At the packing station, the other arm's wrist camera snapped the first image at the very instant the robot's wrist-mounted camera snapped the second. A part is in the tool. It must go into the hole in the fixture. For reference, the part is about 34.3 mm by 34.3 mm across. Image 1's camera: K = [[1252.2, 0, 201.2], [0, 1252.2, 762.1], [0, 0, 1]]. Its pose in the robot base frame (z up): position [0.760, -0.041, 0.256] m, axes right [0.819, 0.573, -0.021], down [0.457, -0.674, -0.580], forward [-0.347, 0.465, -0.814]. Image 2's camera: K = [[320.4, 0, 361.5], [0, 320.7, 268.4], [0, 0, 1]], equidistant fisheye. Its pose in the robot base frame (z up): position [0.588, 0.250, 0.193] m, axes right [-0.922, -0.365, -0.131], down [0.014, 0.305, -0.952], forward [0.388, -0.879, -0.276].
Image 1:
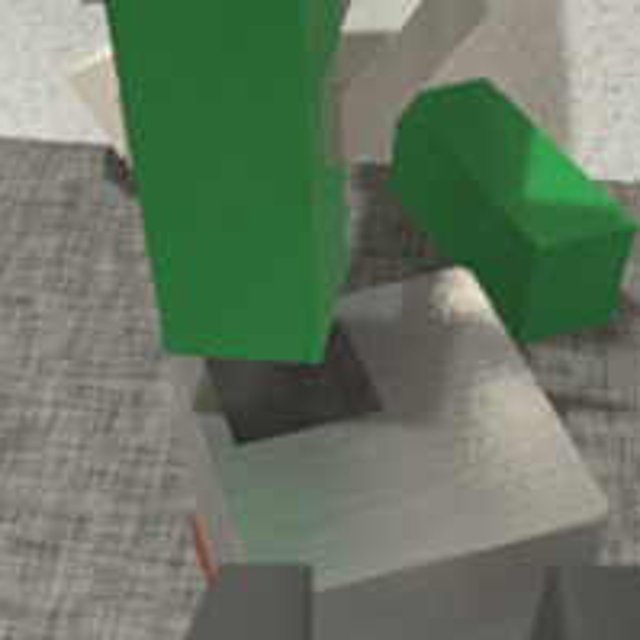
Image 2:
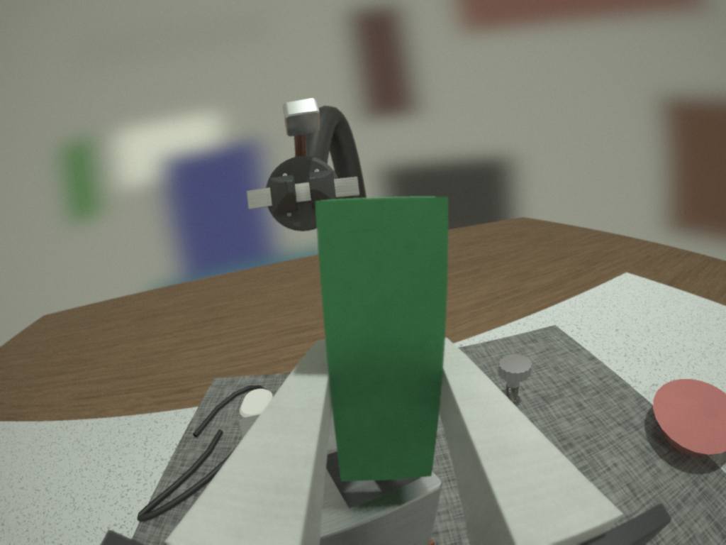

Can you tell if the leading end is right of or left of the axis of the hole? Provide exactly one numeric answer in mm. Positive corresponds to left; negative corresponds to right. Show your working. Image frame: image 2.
Leading end at (384, 449), hole at (368, 468)
Gap along the axis ≈ 16.5 mm
Pushed straight in, it lands at (384, 473)
Its miss has a component of 15.9 px right
Scale that way ≈ 2.22 px/mm
Offset = 15.9 / 2.22 = 7.2 mm
=> -7.2
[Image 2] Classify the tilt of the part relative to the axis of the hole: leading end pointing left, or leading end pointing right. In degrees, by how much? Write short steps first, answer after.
Leading end at (384, 449)
50 mm back along its center line: (383, 346)
If it were straight, that would be at (382, 347)
The difference has a component of 0.6 px right
At about 2.92 px/mm, that's 0.6 / 2.92 = 0.2 mm
Its rear end leans asin(0.2 / 50) = 0° that way
=> 0°
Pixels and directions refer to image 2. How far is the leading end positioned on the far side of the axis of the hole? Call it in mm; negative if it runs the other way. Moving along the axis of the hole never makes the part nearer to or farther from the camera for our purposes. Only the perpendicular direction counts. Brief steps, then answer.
Image 2: leading end at (384, 449), hole at (368, 468)
Image 1: leading end at (257, 308), hole at (290, 381)
Let g be the gap along the axis, d the offset away from image 2's camera, and s the offset to the right in image 2
s ≈ 7.2 mm
In image 2 it looks 7.8 mm out along the axis: 0.65 g + 0.76 d - 0.03 s = 7.8
In image 1 it looks 16.2 mm out along the axis: 0.78 g - 0.61 d + 0.15 s = 16.2
Solving: g = 16.6 mm, d = -3.6 mm
=> -3.6
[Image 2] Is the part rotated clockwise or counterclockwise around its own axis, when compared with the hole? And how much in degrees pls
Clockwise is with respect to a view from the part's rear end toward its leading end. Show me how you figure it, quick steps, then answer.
Across its leading end, its midline runs from (343, 450) to (424, 446)
Matched to the hole, that would run from (346, 463) to (418, 435)
So it's rolled about 26° clockwise
=> Clockwise, 26°
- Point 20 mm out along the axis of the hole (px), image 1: (285, 306)
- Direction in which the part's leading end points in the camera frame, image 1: [0.12, 0.55, 0.83]
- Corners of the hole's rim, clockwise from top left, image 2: (319, 456), (383, 434), (421, 477), (349, 508)
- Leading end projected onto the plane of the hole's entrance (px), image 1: (263, 368)
